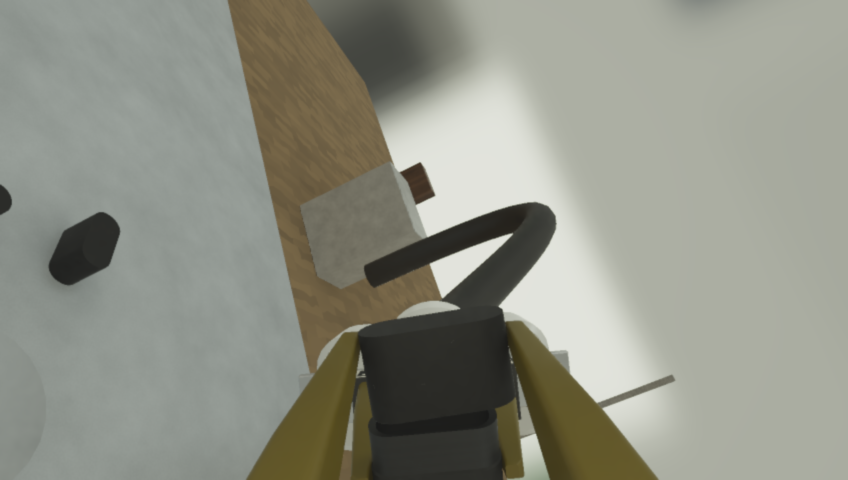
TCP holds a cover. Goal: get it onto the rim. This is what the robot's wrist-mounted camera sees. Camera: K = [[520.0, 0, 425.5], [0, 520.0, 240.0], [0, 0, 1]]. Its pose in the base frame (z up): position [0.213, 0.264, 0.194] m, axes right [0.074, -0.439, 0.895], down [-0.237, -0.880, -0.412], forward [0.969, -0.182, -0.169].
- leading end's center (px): (443, 403)
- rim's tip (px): (432, 418)
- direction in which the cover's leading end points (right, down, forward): [0.16, 0.98, 0.08]
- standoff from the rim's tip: 4.8 mm
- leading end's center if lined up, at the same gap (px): (430, 403)
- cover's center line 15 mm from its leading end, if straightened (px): (439, 355)
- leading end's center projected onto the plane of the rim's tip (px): (445, 418)
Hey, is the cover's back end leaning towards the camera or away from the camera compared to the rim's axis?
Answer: away
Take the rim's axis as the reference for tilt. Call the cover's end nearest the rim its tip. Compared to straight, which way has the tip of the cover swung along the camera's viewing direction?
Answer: Toward the camera
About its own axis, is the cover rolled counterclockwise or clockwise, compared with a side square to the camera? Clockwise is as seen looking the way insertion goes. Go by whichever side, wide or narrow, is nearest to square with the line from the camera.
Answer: clockwise
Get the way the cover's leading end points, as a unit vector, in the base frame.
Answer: [-0.15, -0.95, -0.28]
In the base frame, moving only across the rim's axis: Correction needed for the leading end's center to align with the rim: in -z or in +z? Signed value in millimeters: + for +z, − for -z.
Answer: -3.5
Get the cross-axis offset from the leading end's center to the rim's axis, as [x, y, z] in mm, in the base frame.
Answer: [0.6, 1.3, -3.5]
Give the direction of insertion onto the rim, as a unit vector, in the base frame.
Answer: [0.00, -0.94, -0.35]
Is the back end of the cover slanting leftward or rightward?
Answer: It slants leftward.
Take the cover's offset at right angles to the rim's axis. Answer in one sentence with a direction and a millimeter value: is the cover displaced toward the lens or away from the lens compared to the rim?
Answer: It is displaced 1.0 mm toward the lens.
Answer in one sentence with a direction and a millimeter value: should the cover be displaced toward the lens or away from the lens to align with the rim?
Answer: It should be displaced 1.0 mm away from the lens.
